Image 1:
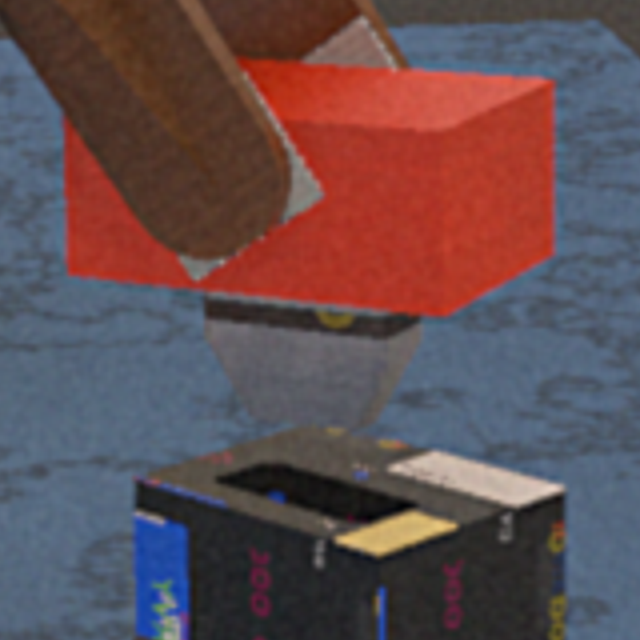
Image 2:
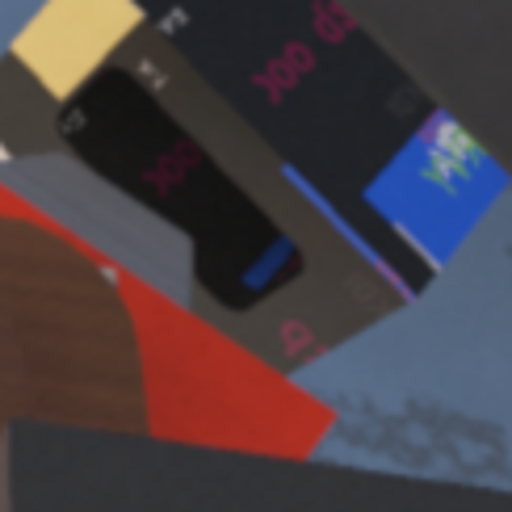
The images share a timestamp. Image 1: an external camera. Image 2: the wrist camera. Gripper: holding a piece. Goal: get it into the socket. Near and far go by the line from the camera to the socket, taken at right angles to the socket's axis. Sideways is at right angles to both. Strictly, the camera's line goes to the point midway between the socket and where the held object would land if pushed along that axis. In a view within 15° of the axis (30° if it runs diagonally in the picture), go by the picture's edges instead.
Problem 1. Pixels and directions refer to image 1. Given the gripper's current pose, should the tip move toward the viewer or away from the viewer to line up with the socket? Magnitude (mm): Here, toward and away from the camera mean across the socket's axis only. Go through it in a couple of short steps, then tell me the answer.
Image 1: tip at (313, 418), socket at (314, 492)
Image 2: tip at (113, 219), socket at (175, 191)
Let g be the gap along the axis, d the offset away from image 1's camera, and s the offset to the right in image 1
s ≈ -0.1 mm
In image 1 it looks 9.9 mm out along the axis: 0.95 g + 0.32 d = 9.9
In image 2 it looks -2.2 mm across the axis (down is positive): 0.63 d - 0.78 s = -2.2
Solving: g = 11.6 mm, d = -3.6 mm
Final answer: away, 3.6 mm
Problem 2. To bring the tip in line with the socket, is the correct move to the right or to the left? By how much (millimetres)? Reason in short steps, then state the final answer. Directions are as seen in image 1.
Tip at (313, 418), socket at (314, 492)
Gap along the axis ≈ 11.7 mm
Pushed straight in, it lands at (314, 500)
Its miss has a component of 0.6 px to the left
Scale that way ≈ 7.45 px/mm
Offset = 0.6 / 7.45 = 0.1 mm
Final answer: right, 0.1 mm
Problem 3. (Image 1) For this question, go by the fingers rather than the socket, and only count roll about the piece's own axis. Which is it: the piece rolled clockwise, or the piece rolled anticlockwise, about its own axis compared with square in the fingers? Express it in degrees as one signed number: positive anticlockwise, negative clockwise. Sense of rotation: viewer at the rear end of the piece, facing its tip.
-1
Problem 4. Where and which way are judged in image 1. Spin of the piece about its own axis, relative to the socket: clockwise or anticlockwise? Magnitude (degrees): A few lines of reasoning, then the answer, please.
Across its tip, its midline runs from (258, 411) to (369, 425)
Matched to the socket, that would run from (268, 407) to (359, 429)
So it's rolled about 17° anticlockwise
Final answer: anticlockwise, 17 degrees
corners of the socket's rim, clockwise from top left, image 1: (205, 480), (271, 458), (427, 504), (361, 527)
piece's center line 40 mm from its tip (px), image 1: (307, 128)
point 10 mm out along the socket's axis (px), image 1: (314, 422)
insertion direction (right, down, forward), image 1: [0.04, 0.98, 0.18]
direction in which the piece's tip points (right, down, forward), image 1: [0.05, 0.99, 0.16]
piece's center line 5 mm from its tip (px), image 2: (85, 247)
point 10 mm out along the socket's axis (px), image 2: (124, 241)
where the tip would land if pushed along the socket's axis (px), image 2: (174, 161)
